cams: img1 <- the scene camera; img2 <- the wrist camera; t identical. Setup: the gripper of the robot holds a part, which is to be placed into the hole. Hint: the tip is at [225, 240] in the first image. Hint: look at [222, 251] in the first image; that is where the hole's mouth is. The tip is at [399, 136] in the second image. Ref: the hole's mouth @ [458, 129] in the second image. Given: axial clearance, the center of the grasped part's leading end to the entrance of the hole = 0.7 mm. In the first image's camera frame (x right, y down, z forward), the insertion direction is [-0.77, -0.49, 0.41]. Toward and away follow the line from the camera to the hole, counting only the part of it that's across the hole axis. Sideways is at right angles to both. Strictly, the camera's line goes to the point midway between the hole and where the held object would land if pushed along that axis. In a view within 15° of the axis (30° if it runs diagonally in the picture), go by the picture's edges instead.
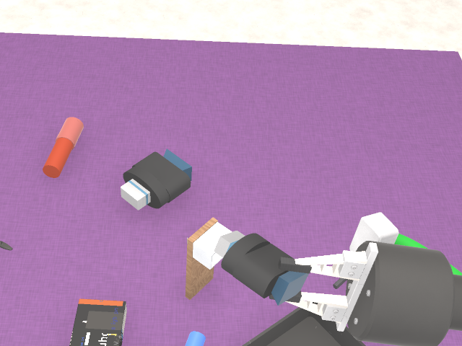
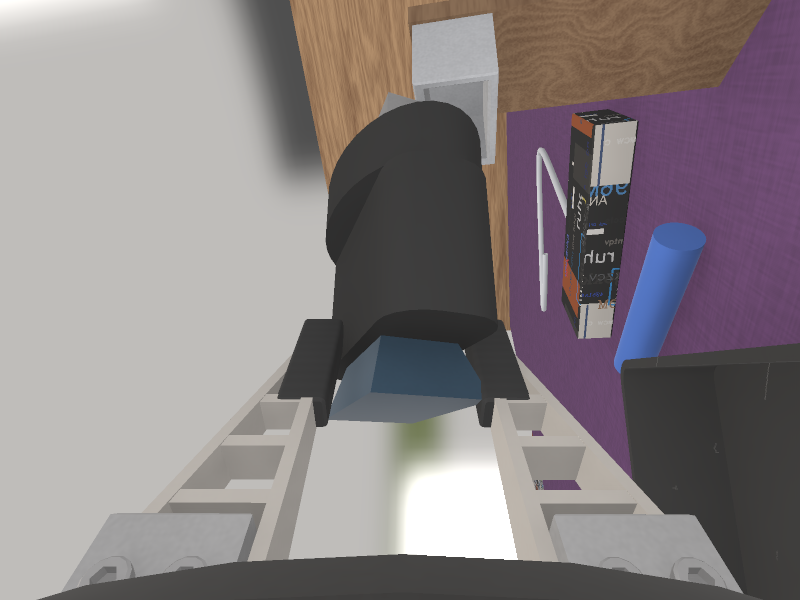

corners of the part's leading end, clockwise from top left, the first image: [220, 236], [236, 230], [229, 244], [213, 250]
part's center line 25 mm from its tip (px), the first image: [248, 256]
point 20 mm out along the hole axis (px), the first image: [240, 264]
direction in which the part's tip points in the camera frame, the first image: [-0.77, -0.49, 0.41]
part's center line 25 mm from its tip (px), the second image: [398, 216]
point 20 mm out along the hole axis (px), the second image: [461, 192]
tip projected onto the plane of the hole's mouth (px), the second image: [399, 134]
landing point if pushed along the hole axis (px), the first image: [224, 239]

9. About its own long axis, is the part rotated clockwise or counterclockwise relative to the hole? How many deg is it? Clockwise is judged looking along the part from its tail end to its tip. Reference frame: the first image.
29° clockwise

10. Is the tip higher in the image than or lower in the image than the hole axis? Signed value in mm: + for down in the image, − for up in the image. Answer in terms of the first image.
-9.1

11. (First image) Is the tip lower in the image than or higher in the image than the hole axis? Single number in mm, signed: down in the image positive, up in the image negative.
-9.1

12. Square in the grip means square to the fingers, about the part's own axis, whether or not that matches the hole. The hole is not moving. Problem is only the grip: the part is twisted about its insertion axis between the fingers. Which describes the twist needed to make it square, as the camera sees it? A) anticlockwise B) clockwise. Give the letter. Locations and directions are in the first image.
A

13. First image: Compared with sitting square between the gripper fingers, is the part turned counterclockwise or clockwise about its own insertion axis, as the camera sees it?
Clockwise

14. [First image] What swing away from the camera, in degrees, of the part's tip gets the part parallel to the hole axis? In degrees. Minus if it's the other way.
0

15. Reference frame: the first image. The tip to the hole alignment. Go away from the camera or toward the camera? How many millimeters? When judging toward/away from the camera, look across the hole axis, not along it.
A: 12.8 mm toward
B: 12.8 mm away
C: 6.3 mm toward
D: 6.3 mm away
B

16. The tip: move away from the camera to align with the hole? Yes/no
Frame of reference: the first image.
yes

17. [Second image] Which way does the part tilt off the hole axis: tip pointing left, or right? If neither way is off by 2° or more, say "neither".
neither
